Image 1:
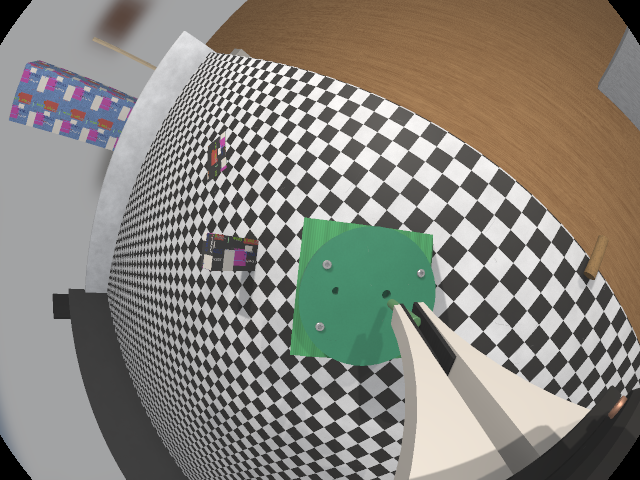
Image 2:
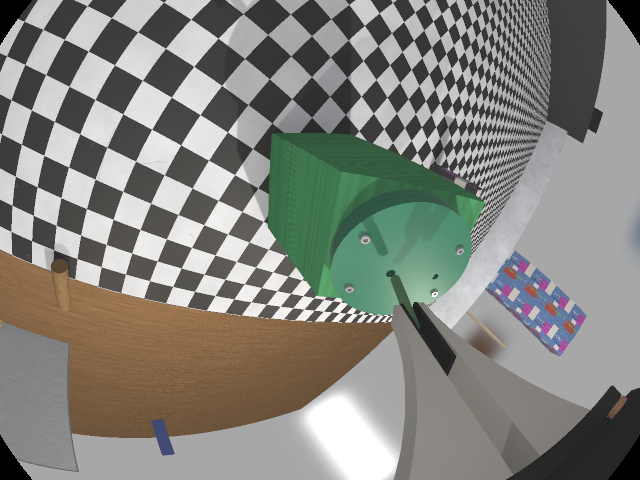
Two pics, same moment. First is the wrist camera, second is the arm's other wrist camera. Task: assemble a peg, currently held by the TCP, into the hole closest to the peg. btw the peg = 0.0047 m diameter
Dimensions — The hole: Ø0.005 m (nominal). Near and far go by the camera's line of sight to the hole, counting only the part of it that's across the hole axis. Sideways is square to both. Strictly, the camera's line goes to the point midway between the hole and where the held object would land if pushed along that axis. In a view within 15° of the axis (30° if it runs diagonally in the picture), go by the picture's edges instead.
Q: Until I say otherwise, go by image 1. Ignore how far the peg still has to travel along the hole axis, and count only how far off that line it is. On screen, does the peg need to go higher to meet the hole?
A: Yes
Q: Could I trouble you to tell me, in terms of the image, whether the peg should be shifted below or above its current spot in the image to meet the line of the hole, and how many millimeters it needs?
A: Above, 2.7 mm
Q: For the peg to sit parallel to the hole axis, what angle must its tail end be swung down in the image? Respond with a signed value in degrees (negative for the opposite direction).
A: -3.8
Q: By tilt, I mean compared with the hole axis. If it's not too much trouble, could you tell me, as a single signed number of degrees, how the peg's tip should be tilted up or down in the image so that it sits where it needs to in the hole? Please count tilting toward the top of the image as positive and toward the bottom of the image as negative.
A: -3.8°
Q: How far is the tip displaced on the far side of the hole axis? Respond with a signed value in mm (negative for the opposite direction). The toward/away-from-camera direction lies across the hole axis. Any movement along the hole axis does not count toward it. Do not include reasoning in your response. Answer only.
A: +1.8
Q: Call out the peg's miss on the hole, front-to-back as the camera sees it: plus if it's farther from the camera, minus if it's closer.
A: +1.8 mm
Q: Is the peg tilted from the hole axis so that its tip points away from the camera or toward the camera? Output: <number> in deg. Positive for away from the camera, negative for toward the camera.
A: +0.6
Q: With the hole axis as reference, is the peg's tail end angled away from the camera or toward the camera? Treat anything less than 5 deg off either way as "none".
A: none
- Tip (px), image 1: [391, 303]
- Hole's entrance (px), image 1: [386, 294]
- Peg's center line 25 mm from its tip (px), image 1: [411, 319]
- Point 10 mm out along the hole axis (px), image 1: [393, 298]
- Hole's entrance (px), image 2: [390, 273]
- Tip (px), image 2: [394, 278]
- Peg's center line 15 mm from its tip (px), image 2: [404, 301]
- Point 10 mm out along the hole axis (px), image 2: [395, 288]
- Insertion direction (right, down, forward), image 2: [0.01, -0.59, 0.81]
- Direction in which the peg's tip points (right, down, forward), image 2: [-0.04, -0.55, 0.84]
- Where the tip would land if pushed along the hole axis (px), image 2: [391, 268]
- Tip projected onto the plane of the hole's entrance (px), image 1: [386, 300]
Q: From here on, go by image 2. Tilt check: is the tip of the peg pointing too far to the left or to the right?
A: left
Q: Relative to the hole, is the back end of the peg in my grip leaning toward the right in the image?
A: Yes
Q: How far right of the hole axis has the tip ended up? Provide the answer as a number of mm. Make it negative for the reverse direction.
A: +1.2
